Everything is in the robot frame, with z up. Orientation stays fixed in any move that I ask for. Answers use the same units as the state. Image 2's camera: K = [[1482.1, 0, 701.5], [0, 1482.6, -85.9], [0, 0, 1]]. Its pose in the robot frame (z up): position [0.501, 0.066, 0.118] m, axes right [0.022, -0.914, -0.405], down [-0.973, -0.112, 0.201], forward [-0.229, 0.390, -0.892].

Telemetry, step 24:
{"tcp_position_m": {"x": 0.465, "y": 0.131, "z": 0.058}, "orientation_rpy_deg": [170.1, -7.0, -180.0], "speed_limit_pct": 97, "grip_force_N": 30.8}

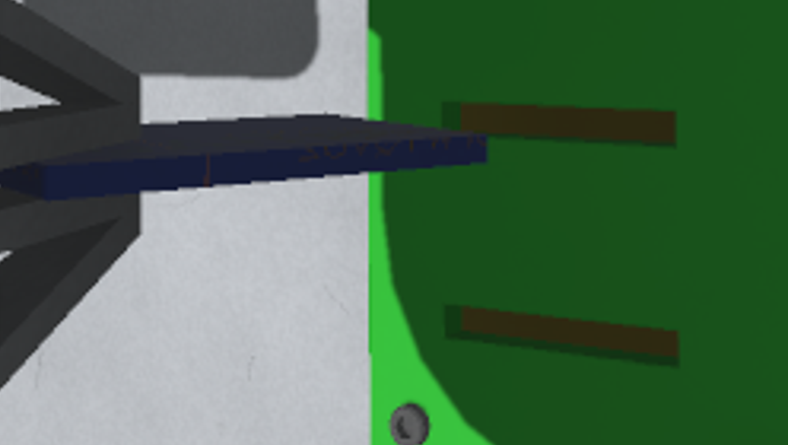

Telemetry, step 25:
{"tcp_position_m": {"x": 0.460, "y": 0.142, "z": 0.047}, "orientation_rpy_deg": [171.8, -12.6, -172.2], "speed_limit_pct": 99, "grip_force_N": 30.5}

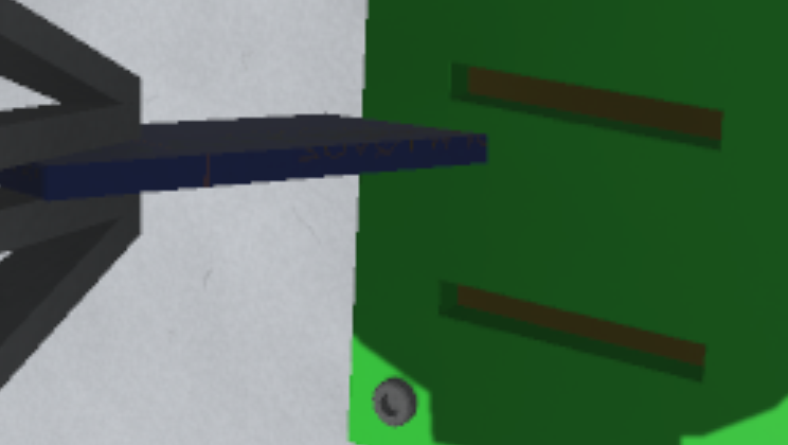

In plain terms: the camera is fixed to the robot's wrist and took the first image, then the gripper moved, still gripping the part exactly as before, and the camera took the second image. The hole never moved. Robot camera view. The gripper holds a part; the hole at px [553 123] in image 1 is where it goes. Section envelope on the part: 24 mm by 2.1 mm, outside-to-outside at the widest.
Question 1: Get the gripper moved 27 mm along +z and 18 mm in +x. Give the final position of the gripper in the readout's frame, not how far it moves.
{"x": 0.478, "y": 0.142, "z": 0.074}
